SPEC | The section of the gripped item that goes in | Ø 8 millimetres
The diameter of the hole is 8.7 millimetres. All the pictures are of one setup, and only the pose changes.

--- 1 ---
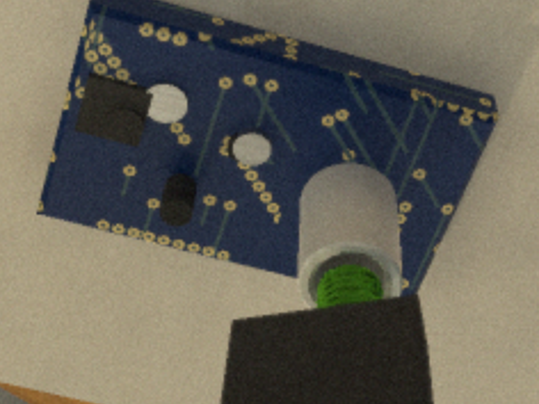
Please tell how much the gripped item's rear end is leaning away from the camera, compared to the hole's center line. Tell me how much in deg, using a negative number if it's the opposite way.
0
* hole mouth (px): (350, 285)
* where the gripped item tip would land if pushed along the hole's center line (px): (349, 285)
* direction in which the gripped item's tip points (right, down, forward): [-0.01, -0.49, 0.87]

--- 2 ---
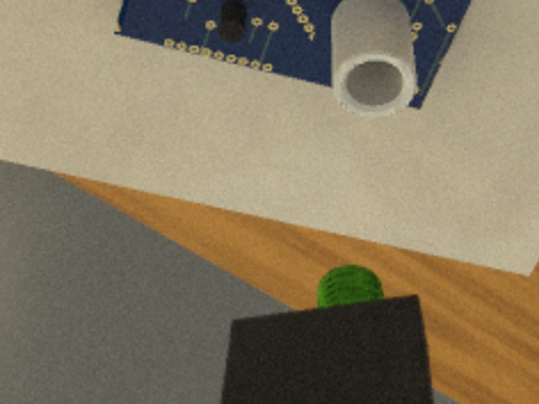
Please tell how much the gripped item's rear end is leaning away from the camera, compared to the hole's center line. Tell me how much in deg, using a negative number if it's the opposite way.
-7
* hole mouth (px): (375, 86)
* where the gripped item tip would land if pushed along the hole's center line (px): (342, 72)
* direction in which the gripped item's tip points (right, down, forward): [-0.01, -0.49, 0.87]

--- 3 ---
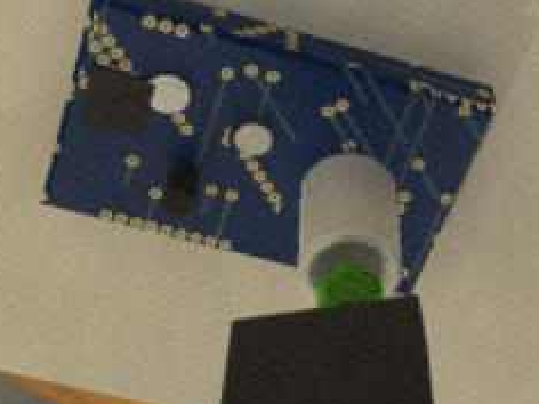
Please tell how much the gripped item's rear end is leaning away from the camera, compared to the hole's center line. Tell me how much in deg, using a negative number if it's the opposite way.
0
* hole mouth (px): (349, 273)
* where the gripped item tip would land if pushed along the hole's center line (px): (349, 273)
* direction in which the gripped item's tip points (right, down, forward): [-0.01, -0.49, 0.87]

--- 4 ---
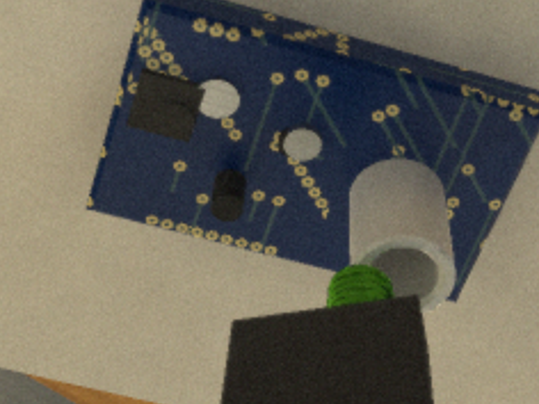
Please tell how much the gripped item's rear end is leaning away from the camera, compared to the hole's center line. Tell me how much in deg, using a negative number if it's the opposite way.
0
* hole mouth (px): (403, 279)
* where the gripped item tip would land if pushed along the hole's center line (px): (360, 280)
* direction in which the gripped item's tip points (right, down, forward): [0.06, -0.50, 0.86]

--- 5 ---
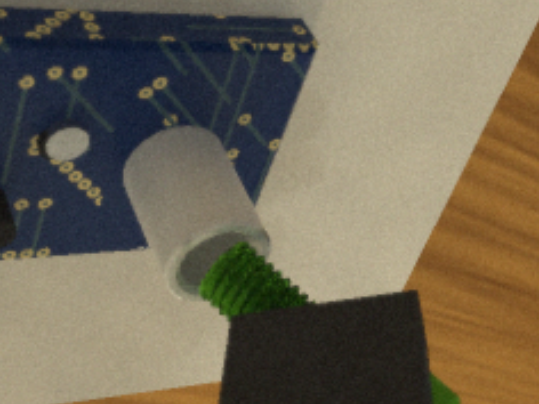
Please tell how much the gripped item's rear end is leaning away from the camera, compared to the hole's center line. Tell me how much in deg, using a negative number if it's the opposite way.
+20
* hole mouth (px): (219, 264)
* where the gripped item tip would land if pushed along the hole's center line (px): (217, 255)
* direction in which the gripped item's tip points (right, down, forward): [-0.75, -0.59, 0.31]

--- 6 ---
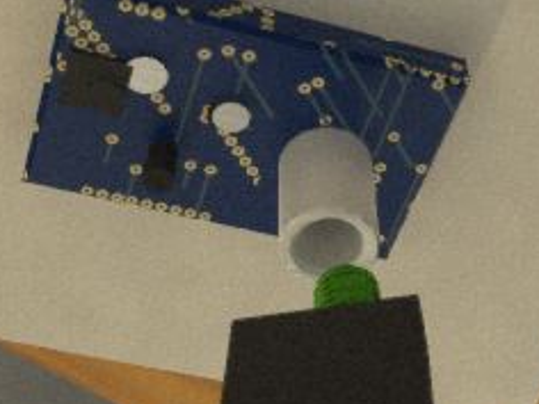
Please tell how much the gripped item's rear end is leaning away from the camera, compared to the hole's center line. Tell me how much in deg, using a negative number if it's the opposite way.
-4
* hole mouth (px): (329, 248)
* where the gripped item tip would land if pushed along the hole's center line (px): (344, 245)
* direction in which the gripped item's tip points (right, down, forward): [-0.03, -0.49, 0.87]

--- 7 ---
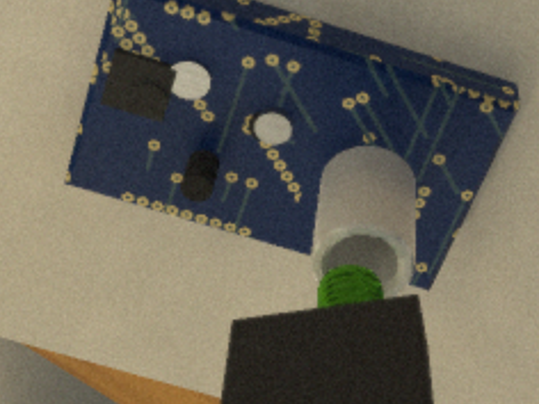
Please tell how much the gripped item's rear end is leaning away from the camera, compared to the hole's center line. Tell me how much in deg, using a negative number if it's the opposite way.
-1
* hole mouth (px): (362, 266)
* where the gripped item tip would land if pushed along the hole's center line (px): (351, 272)
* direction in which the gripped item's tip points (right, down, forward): [-0.01, -0.49, 0.87]

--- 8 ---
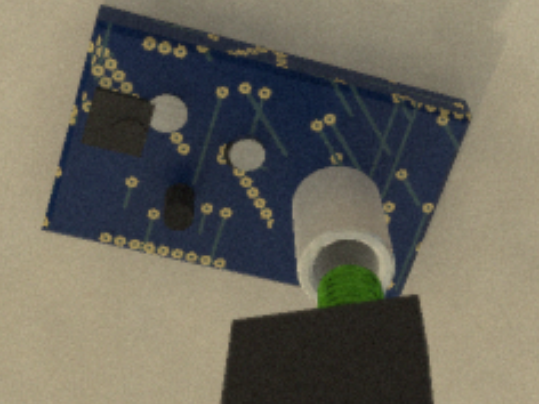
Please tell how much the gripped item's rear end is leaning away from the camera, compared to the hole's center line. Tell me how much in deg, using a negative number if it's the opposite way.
+5
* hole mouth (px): (346, 271)
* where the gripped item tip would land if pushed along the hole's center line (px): (342, 241)
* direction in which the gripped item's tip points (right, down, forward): [-0.01, -0.49, 0.87]
